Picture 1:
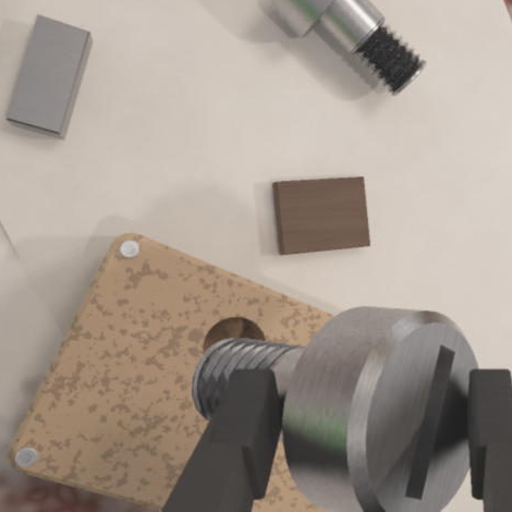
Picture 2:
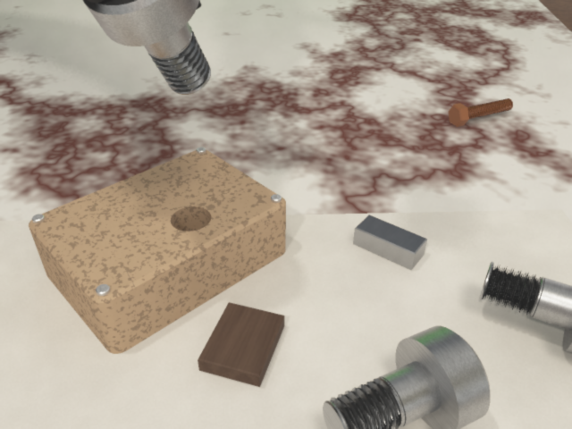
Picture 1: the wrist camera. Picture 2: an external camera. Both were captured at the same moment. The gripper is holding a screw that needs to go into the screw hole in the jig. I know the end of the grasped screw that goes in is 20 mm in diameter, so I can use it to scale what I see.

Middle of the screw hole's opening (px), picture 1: (234, 347)

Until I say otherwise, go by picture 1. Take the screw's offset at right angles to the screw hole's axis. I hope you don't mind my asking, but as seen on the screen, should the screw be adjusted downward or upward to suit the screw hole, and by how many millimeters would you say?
Downward, 2.3 mm

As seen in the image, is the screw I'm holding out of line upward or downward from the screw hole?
upward
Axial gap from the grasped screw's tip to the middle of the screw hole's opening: 70.6 mm
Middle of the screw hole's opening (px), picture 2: (190, 218)
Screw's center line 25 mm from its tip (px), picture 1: (304, 395)
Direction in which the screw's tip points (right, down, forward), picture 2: [0.20, 0.41, 0.89]

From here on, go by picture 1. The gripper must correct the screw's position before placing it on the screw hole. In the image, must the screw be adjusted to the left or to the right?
To the right

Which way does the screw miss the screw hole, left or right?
left

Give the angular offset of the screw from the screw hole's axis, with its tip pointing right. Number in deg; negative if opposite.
-30.2

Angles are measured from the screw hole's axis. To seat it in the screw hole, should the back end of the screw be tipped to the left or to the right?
left
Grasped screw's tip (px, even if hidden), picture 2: (190, 77)
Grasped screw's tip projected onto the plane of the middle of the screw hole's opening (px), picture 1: (204, 341)
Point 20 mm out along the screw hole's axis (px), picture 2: (186, 185)
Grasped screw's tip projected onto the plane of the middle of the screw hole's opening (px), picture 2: (204, 209)
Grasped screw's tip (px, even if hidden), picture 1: (227, 380)
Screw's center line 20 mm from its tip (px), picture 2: (172, 44)
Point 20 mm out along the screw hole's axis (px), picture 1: (242, 355)

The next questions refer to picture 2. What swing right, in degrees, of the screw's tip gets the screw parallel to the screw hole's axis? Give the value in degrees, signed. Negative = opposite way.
-16.9

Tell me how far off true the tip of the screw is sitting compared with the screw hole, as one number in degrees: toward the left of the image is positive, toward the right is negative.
-16.9°
